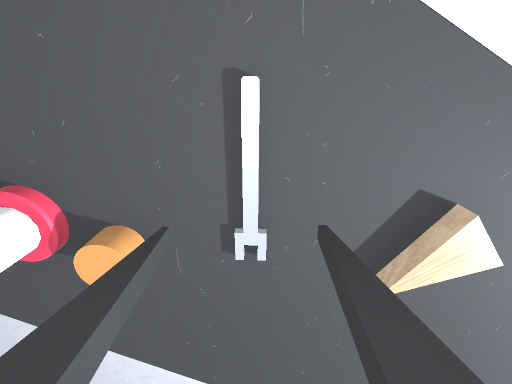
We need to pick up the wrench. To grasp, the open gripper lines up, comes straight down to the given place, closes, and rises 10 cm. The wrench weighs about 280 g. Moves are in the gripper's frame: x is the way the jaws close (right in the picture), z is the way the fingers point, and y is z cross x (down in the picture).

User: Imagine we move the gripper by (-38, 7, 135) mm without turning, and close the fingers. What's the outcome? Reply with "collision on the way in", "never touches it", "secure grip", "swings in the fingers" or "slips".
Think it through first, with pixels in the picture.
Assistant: Open fingertips: (182, 166) and (250, 165)
Their height above the table: 7 mm
Way in: a finger hits the wrench at (250, 162).
Answer: collision on the way in

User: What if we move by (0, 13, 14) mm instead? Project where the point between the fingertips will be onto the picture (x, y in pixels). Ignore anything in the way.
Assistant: (247, 237)

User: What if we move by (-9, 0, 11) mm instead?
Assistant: (228, 220)
